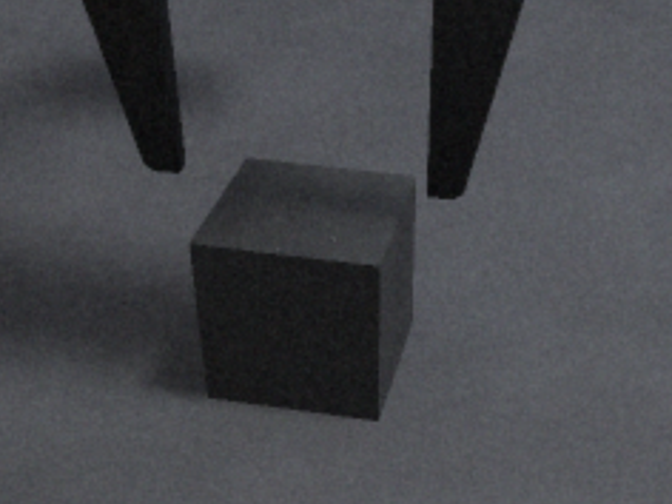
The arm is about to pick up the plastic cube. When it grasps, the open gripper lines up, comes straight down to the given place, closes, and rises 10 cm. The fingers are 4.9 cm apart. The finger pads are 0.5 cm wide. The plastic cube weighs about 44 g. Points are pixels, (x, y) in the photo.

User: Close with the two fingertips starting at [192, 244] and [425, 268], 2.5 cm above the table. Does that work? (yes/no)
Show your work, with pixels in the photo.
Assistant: Way in: clear.
The fingers overlap it by 1.2 cm from their tips.
Width at the pads: 3.6 cm
Once gripped, the pads press on it head-on.
Weight: about 44 g
Center of mass: [311, 287], 0.1 cm horizontally from the middle of where it's gripped
The pads can hold that.
Answer: yes
